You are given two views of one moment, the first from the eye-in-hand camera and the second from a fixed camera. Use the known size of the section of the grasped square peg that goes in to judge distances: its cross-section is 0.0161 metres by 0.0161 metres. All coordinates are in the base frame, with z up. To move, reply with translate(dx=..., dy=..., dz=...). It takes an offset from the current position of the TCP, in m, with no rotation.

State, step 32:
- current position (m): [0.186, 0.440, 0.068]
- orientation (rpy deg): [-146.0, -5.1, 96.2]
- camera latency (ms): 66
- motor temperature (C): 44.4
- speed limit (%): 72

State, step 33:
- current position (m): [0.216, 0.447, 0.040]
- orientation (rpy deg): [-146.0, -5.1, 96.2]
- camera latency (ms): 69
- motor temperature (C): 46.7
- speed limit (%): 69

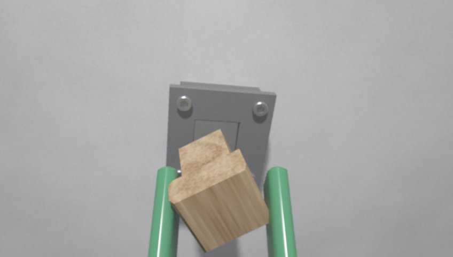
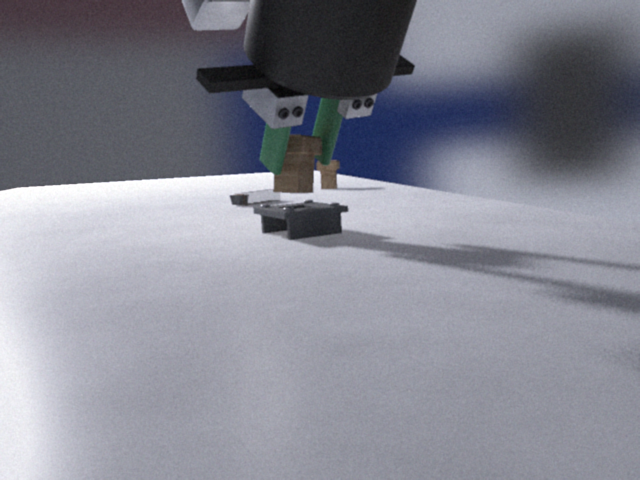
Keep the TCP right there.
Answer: translate(dx=0.000, dy=0.000, dz=0.000)
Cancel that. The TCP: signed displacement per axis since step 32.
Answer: [0.030, 0.007, -0.028]
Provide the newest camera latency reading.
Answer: 69 ms
